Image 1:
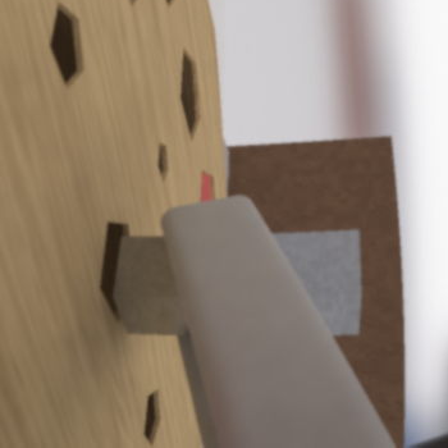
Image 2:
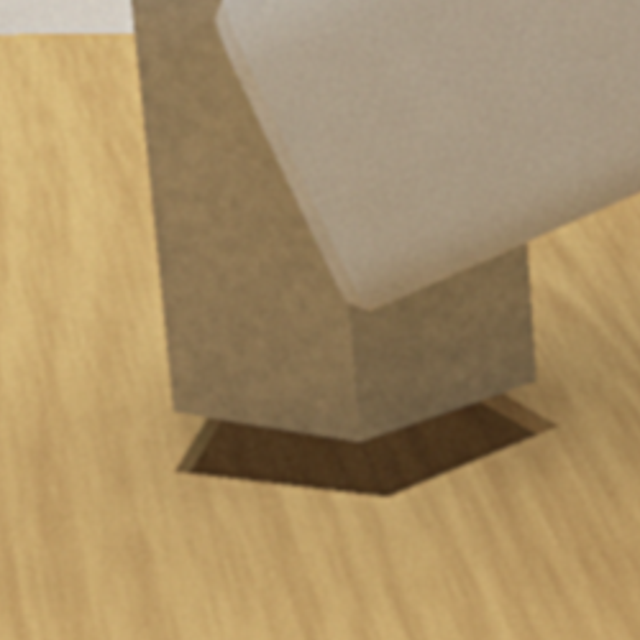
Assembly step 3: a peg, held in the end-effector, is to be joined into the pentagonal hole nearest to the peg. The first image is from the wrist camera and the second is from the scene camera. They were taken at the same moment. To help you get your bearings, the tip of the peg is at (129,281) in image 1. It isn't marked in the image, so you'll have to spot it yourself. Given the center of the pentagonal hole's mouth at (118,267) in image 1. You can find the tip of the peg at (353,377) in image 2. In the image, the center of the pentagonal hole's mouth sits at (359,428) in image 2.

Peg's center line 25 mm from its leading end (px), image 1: (228,282)
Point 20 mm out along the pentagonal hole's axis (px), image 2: (335,150)
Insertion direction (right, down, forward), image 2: [0.07, 0.91, 0.40]
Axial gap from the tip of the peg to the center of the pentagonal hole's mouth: 2 mm
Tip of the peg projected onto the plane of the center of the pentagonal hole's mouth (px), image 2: (355,408)
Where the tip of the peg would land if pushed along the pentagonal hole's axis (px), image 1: (120,281)

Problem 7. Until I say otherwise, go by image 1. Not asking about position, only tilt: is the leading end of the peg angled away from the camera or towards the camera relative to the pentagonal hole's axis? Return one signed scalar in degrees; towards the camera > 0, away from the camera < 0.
0

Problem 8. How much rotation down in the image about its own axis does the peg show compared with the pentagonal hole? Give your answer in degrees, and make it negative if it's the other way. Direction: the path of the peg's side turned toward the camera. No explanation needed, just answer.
-6

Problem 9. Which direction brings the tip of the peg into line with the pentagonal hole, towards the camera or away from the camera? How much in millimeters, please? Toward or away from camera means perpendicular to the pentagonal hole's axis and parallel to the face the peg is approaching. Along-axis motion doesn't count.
2 mm towards

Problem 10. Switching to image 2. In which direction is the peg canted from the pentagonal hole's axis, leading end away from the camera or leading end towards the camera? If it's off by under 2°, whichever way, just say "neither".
neither
